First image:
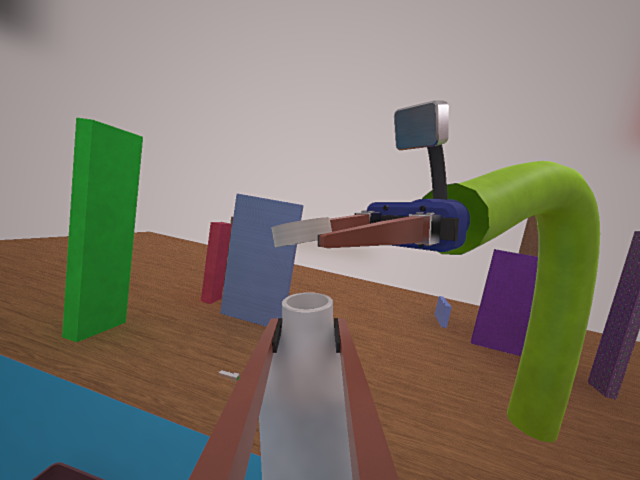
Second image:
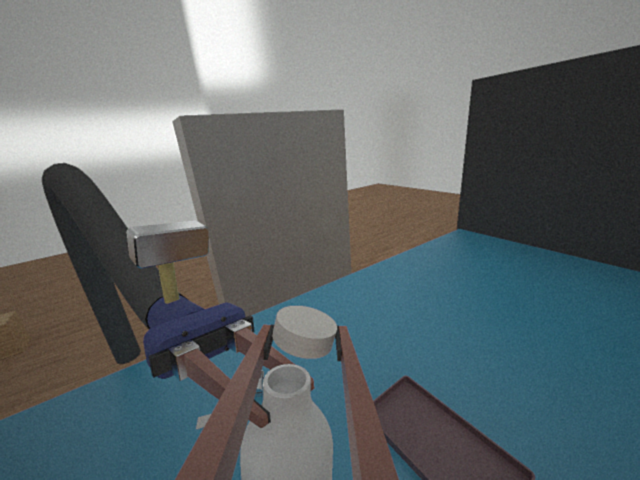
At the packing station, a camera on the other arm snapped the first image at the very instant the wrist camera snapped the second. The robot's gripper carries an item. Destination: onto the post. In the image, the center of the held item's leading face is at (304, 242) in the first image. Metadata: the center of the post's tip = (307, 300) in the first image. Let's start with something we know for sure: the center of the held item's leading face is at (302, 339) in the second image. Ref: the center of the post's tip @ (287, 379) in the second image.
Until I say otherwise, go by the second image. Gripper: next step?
Tilt the item's tail end 12° to the left, pivoting on its leading end. Shift the item 8.7 mm to the left and 7.1 mm further from the camera. Then slide it straight on.
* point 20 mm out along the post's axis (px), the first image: (306, 264)
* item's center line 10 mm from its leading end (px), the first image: (301, 224)
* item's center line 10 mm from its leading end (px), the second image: (306, 322)
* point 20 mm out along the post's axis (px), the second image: (286, 348)
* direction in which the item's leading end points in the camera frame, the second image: [-0.23, 0.95, 0.19]
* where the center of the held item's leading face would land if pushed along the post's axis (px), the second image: (302, 387)
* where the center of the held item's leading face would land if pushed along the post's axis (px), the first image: (305, 293)

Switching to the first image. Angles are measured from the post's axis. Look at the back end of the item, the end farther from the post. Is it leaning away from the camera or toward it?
Away

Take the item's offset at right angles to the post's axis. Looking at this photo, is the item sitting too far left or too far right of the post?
It's sitting too far left.
